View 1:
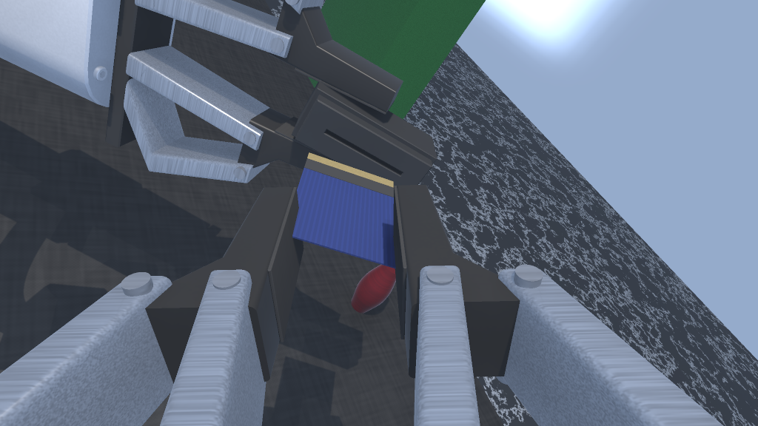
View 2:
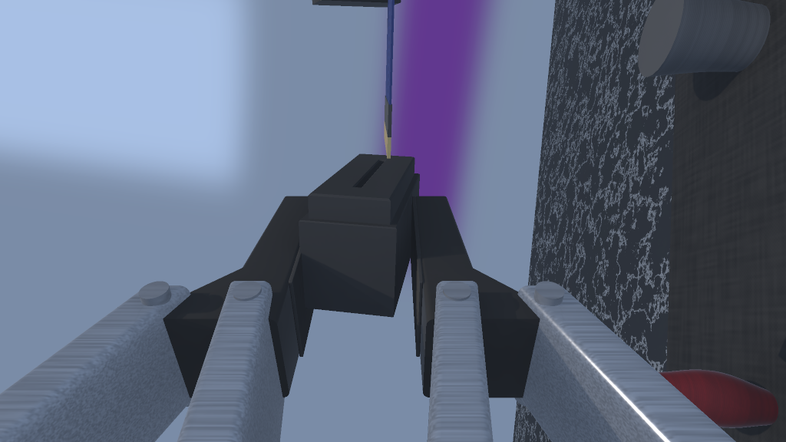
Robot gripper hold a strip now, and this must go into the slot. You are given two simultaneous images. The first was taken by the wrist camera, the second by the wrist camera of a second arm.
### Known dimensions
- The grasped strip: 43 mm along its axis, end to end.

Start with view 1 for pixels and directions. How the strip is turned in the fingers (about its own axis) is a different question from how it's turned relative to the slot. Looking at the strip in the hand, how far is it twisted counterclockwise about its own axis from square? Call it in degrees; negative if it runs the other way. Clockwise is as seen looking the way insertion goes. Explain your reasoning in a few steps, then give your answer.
Across its tip, its midline runs from (310, 154) to (391, 181)
Square in the fingers, that would run from (308, 168) to (394, 168)
So it's rolled about 21° clockwise
Final answer: -21

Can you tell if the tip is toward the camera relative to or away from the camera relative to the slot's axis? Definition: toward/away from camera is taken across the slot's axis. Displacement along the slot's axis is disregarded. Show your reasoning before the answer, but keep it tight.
View 1: tip at (351, 168), slot at (364, 153)
View 2: tip at (386, 146), slot at (371, 171)
Let g be the gap along the axis, d the offset away from view 1's camera, and s the offset to the right in view 1
s ≈ -3.8 mm
In view 1 it looks 5.0 mm out along the axis: 0.43 g + 0.9 d + 0.03 s = 5.0
In view 2 it looks 5.7 mm out along the axis: 0.98 g + 0.05 d + 0.21 s = 5.7
Solving: g = 6.5 mm, d = 2.6 mm
Final answer: Away

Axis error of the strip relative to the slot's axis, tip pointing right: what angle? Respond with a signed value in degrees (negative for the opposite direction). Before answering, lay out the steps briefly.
Tip at (351, 168)
30 mm back along its center line: (345, 220)
If it were straight, that would be at (345, 220)
The difference has a component of 0.0 px right
At about 3.79 px/mm, that's 0.0 / 3.79 = 0.0 mm
Its back end leans asin(0.0 / 30) = 0° that way
Final answer: 0

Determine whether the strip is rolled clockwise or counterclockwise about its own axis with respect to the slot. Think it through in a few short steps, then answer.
Across its tip, its midline runs from (310, 154) to (391, 181)
Matched to the slot, that would run from (313, 147) to (387, 187)
So it's rolled about 11° counterclockwise
Final answer: Counterclockwise

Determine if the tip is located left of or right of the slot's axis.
Left

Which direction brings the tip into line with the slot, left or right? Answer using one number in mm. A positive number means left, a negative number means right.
-3.8

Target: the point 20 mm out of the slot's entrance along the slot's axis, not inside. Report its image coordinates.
(362, 183)

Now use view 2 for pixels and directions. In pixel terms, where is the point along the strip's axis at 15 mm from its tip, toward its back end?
(388, 75)

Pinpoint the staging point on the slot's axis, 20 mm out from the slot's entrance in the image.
(372, 81)

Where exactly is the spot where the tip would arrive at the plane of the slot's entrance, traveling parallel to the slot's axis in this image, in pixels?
(386, 174)

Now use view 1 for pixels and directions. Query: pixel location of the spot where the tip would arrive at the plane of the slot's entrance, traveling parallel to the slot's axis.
(352, 159)
